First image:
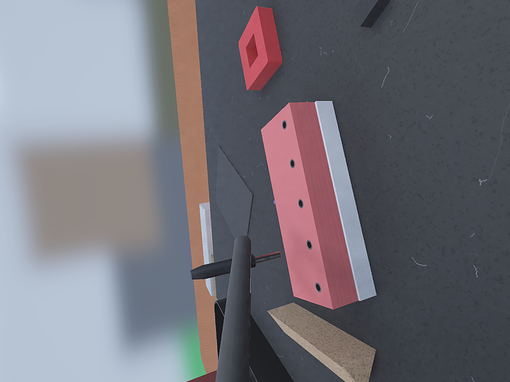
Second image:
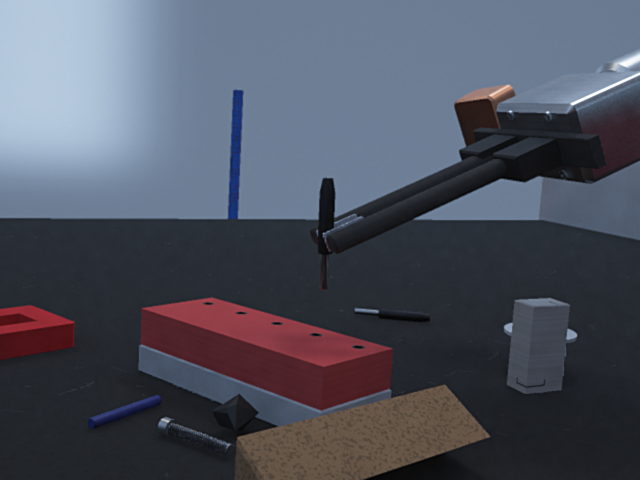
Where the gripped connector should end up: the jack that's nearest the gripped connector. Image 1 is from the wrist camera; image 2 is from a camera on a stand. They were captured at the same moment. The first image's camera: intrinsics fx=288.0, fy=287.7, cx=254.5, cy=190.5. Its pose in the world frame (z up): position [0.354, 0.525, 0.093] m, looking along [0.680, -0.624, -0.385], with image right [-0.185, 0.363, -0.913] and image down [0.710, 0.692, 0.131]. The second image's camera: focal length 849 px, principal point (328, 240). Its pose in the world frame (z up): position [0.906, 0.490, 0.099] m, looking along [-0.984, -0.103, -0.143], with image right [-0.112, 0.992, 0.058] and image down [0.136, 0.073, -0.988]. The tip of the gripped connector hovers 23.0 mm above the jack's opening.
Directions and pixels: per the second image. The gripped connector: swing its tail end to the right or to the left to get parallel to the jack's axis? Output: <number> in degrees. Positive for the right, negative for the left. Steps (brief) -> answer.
Tip at (323, 289)
50 mm back along its center line: (327, 187)
If it were straight, that would be at (329, 187)
The difference has a component of 2.0 px to the left
At about 2.07 px/mm, that's 2.0 / 2.07 = 1.0 mm
Its tail end leans asin(1.0 / 50) = 1° that way, so its tip points to the right
=> 1

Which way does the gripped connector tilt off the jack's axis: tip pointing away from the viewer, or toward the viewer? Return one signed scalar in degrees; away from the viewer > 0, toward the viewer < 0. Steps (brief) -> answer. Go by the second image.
If it were straight, the gripped connector would be seen about 79° from end-on
It's seen about 78° from end-on
Its tail end leans 79 - 78 = 1° toward the viewer, so its tip points away from the viewer
=> 1

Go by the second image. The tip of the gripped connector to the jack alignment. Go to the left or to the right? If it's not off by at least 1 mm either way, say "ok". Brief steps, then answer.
Tip at (323, 289), jack at (316, 334)
Gap along the axis ≈ 23.0 mm
Pushed straight in, it lands at (321, 334)
Its miss has a component of 5.0 px to the right
Scale that way ≈ 2.02 px/mm
Offset = 5.0 / 2.02 = 2.5 mm
=> left
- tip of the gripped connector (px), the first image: (280, 254)
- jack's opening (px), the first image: (309, 244)
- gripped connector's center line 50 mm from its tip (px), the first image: (199, 273)
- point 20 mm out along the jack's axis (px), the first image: (282, 251)
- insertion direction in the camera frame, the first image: [0.91, -0.13, 0.39]
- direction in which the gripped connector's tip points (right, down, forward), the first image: [0.92, -0.13, 0.37]
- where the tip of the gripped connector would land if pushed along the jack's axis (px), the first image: (311, 246)
